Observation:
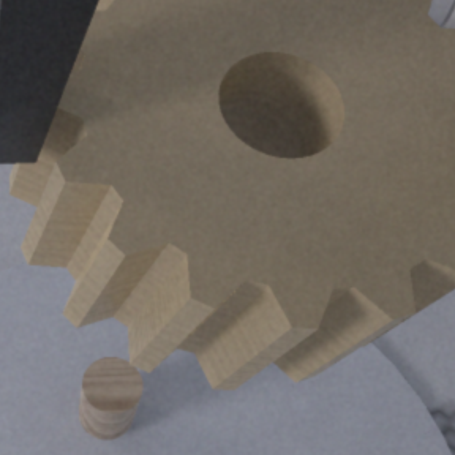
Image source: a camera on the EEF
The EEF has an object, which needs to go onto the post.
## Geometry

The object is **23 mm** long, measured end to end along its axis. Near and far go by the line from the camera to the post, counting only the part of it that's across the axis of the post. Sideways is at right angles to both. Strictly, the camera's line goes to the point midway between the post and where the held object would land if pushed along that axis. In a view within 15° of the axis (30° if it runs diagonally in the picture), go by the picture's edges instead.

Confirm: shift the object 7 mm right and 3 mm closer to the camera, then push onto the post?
Not yet. That move goes the wrong way. Swing the object's tail end 10 deg left and 4 deg closer to the camera, pivoting on its lower end. Move the object 7 mm left and 3 mm closer to the camera. Then slide it straight on.
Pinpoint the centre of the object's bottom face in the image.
[209, 197]
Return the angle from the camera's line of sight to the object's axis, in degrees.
33 deg
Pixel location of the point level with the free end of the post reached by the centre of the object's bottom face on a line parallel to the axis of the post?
[147, 379]
